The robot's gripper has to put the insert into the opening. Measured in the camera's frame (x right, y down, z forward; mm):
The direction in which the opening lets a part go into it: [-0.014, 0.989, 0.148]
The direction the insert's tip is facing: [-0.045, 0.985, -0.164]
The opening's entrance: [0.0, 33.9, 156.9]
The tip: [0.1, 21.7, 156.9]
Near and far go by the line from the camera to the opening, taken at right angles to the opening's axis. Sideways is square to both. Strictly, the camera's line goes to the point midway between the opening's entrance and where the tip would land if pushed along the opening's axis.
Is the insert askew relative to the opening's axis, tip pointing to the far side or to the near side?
near side

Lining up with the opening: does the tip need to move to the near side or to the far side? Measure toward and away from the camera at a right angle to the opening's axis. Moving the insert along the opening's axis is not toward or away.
near side

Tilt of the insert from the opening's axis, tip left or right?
left
